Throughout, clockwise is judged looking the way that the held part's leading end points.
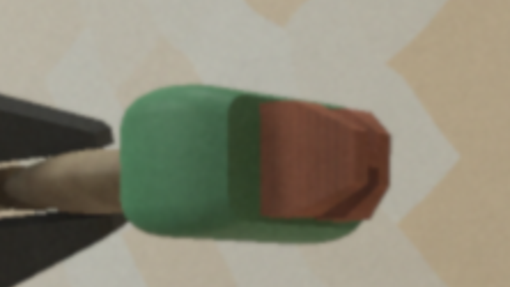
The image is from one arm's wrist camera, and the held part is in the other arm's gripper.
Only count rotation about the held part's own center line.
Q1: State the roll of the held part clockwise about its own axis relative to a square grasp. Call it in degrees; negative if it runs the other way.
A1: -14
